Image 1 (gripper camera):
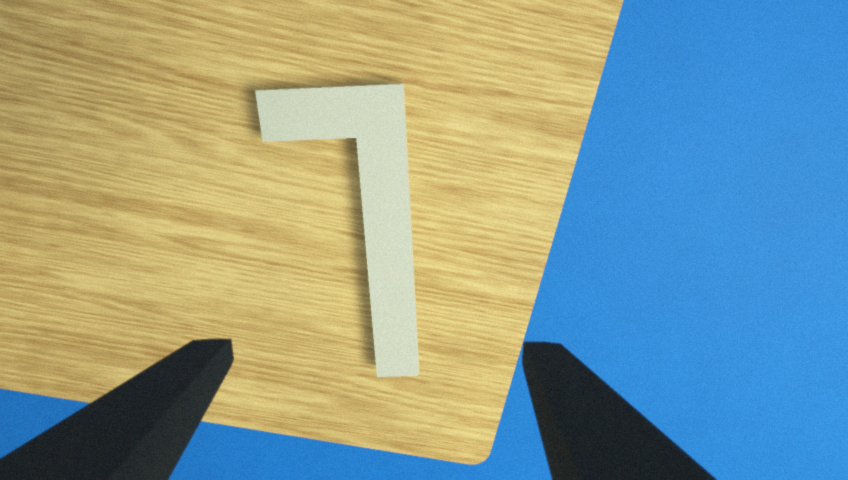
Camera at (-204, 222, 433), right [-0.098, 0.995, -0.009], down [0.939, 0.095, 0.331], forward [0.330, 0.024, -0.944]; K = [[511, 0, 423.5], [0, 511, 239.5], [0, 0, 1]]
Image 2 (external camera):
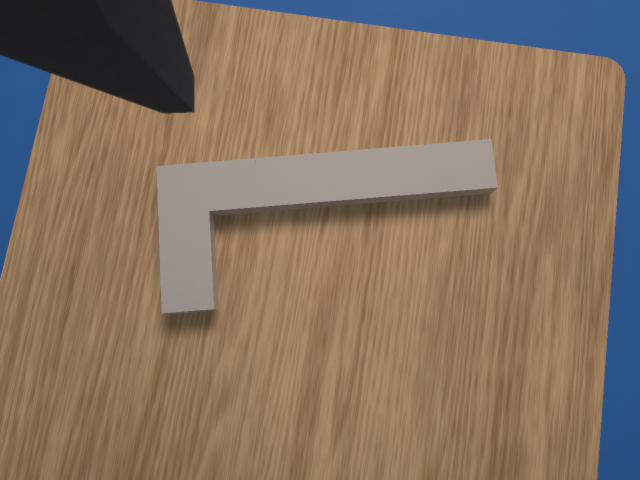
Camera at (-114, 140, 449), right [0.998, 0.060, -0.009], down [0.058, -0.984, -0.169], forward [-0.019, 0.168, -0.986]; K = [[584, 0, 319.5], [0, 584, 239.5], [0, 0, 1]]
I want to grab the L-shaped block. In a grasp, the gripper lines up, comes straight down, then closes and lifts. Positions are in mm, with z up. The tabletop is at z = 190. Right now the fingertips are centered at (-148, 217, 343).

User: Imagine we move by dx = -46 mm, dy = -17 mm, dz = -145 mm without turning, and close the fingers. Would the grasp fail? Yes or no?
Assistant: Yes

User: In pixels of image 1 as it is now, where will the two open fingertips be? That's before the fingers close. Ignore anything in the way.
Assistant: (310, 78) and (444, 79)

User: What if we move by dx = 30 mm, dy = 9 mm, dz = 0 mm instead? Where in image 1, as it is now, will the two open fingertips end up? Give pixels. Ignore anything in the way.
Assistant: (274, 468) and (538, 471)

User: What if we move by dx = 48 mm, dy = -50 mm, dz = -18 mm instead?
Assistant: (75, 451) and (296, 453)

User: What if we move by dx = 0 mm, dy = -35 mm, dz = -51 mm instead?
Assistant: (176, 247) and (375, 248)

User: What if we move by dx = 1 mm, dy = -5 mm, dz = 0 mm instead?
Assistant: (207, 349) and (496, 352)

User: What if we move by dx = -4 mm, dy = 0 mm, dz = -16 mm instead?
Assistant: (257, 296) and (513, 298)

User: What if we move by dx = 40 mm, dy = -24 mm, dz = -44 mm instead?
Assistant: (210, 378) and (401, 380)

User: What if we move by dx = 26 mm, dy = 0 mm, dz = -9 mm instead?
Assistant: (249, 424) and (498, 427)
